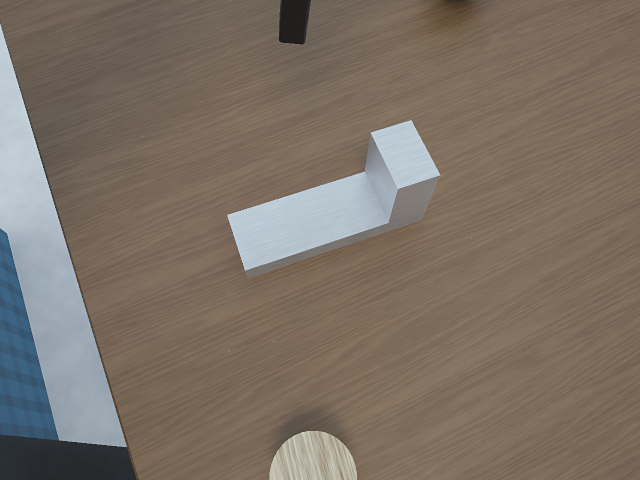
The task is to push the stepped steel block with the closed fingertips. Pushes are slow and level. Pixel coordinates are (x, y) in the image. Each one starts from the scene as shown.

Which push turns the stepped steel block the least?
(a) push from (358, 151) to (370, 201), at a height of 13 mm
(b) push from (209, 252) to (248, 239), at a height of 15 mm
(b)

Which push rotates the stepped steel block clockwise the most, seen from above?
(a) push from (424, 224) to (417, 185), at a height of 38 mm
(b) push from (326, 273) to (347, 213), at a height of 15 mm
(b)

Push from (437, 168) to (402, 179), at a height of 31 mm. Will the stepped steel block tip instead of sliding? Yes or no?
No

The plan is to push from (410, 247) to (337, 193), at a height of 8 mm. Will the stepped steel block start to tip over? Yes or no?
No

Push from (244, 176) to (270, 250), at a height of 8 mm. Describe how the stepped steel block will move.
It slides, and turns counterclockwise by about 25° (seen from above).

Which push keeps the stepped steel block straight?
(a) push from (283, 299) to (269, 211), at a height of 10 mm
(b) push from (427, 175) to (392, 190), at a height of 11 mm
(b)

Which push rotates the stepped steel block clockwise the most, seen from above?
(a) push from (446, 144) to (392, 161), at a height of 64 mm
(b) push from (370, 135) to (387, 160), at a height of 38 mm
(b)

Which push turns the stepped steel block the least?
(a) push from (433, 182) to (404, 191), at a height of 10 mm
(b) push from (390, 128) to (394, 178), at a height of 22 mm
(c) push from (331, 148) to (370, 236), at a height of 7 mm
(a)
